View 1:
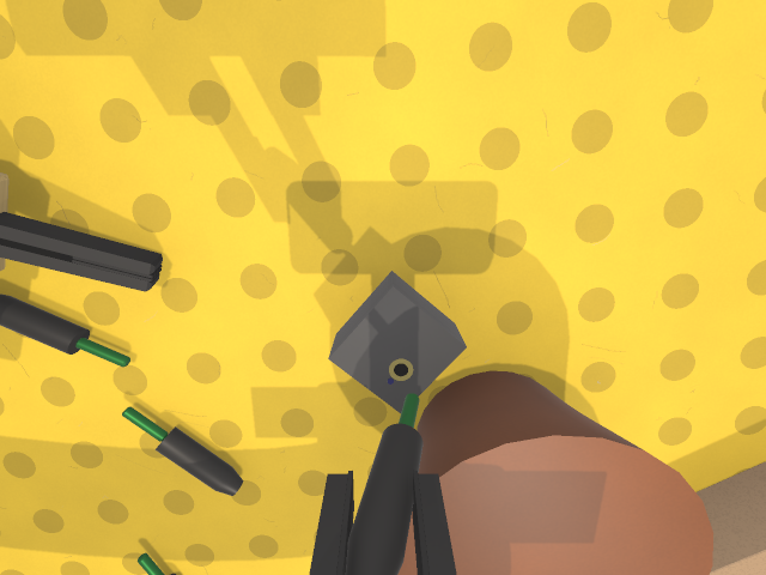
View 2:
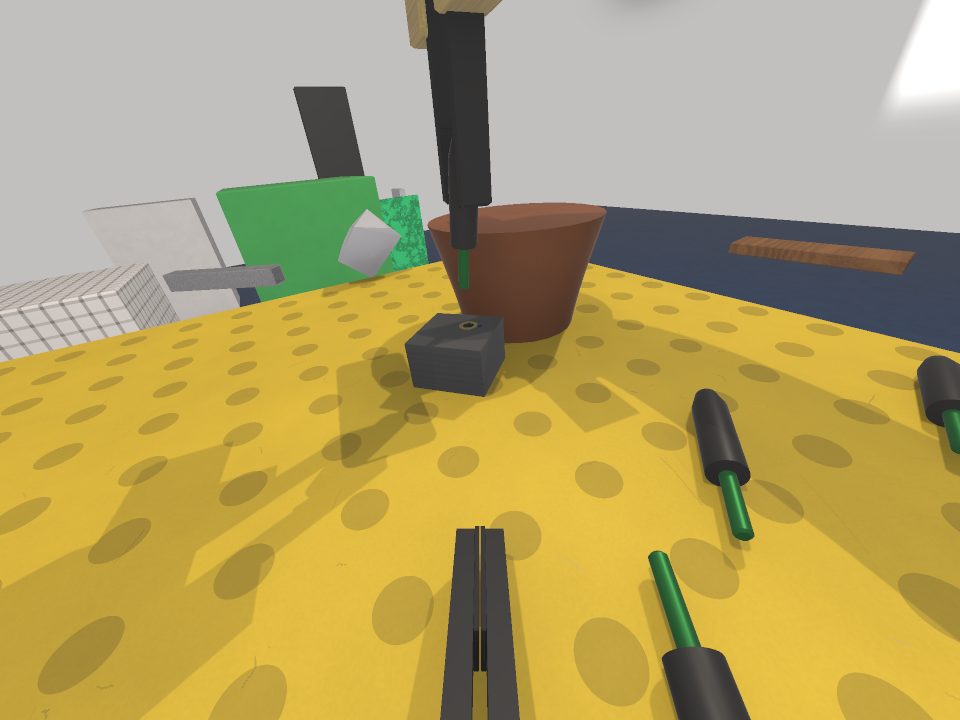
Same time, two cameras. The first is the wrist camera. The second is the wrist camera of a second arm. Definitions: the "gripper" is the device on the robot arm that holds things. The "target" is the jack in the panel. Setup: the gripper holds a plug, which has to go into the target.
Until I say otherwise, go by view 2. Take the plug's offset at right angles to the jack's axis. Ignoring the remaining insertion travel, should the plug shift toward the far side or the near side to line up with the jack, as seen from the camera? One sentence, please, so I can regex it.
It should shift toward the near side.

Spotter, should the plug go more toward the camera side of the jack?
Yes

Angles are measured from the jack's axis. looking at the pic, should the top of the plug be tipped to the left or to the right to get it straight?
left

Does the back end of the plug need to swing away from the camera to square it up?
Yes

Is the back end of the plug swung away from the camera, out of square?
No
